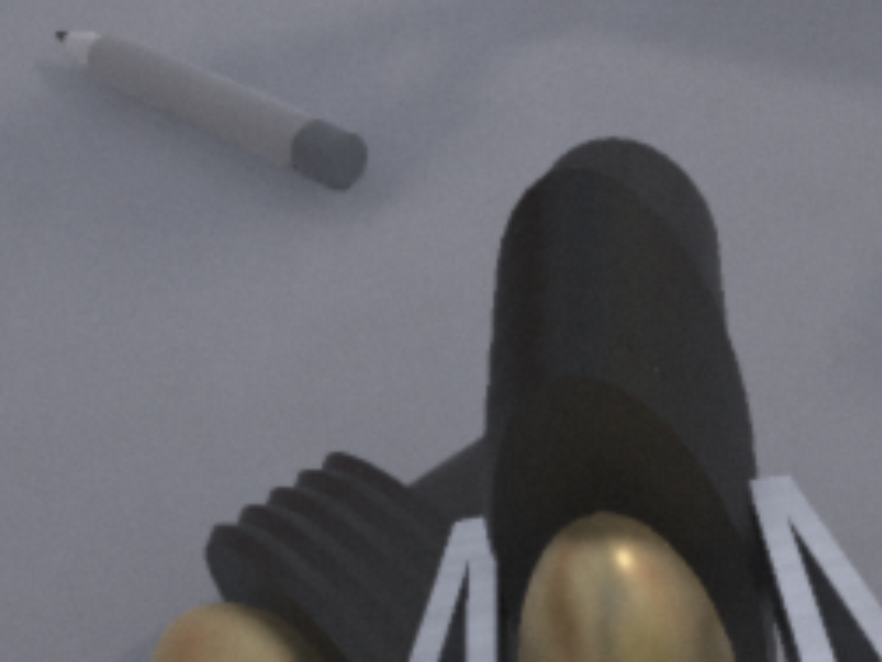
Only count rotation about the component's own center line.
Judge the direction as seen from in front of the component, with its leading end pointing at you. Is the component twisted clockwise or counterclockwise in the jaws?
Clockwise
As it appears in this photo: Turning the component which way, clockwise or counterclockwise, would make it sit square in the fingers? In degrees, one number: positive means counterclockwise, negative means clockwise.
-5
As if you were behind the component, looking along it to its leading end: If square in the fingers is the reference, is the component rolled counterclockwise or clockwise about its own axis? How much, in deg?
5 degrees counterclockwise
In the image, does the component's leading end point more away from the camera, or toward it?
Away
